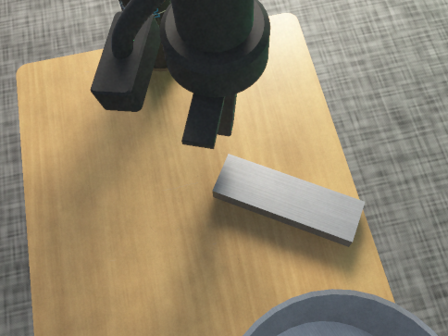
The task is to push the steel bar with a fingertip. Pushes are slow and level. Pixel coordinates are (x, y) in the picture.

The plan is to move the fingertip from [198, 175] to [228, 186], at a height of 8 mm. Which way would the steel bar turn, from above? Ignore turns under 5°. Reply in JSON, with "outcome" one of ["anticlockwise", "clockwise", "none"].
{"outcome": "none"}
